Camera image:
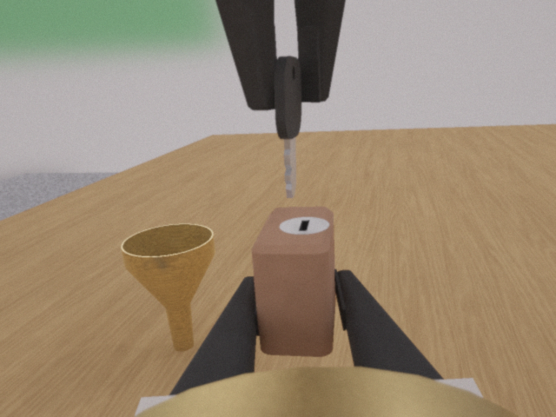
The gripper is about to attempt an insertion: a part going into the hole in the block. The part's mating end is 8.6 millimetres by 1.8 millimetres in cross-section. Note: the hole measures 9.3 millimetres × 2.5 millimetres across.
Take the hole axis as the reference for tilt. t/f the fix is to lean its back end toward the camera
true
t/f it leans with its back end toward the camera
false
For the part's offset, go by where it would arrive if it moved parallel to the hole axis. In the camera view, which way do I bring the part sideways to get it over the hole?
To the right
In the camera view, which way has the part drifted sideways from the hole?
To the left
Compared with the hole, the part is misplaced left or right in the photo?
Left
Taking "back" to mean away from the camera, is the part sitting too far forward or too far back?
too far back
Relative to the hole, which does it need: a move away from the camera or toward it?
toward
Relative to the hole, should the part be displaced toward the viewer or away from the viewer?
Toward the viewer
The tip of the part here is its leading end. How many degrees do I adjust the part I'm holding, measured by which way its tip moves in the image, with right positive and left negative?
2.5°
